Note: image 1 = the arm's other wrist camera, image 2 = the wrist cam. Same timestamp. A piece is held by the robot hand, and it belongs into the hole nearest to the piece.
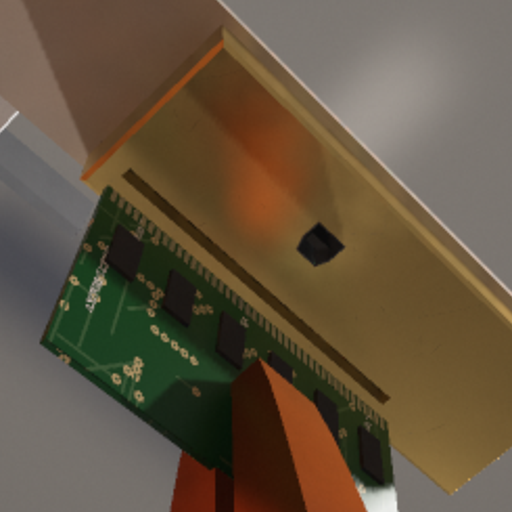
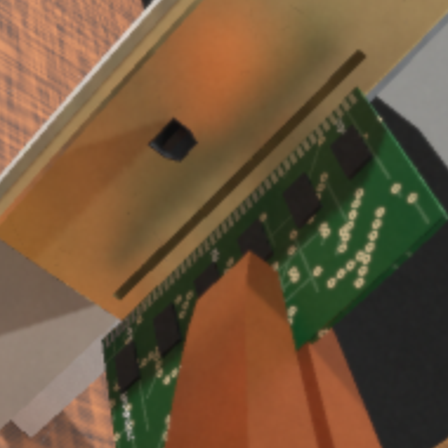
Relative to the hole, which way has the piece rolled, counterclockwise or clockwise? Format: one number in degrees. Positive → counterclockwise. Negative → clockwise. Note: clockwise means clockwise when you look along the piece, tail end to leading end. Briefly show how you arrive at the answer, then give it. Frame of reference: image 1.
Across its leading end, its midline runs from (113, 193) to (378, 417)
Matched to the hole, that would run from (113, 193) to (378, 417)
So it's rolled about 0°
So: 0
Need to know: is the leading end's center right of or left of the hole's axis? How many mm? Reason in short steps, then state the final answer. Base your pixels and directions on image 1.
Leading end at (255, 313), hole at (264, 294)
Gap along the axis ≈ 12.9 mm
Pushed straight in, it lands at (252, 283)
Its miss has a component of 10.5 px left
Scale that way ≈ 4.31 px/mm
Offset = 10.5 / 4.31 = 2.4 mm
So: 2.4 mm left
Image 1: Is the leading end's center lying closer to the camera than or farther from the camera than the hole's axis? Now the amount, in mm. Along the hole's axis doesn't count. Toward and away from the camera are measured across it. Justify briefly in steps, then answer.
Image 1: leading end at (255, 313), hole at (264, 294)
Image 2: leading end at (222, 225), hole at (231, 184)
Let g be the gap along the axis, d the offset away from image 1's camera, and s the offset to the right in image 1
s ≈ -2.4 mm
In image 1 it looks 3.8 mm out along the axis: 0.51 g + 0.86 d + 0.01 s = 3.8
In image 2 it looks -3.2 mm across the axis (right is positive): 1.0 d - 0.04 s = -3.2
Solving: g = 13.1 mm, d = -3.3 mm
So: 3.3 mm closer
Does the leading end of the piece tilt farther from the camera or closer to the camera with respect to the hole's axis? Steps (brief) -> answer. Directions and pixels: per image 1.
If it were straight, the piece would be seen about 32° from end-on
It's seen about 39° from end-on
Its tail end leans 39 - 32 = 7° farther from the camera, so its leading end points closer to the camera
So: closer
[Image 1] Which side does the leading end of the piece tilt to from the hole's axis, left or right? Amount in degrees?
6° right
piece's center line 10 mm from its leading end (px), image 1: (253, 344)
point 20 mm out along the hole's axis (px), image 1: (270, 343)
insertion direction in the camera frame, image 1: [-0.08, -0.34, 0.94]
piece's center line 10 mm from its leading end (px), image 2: (231, 253)
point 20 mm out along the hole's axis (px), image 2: (237, 231)
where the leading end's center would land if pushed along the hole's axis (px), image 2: (219, 195)
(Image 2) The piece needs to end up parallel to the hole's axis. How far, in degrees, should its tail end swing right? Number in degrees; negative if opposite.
-7
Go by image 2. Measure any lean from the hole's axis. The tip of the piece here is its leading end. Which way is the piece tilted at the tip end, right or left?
Left
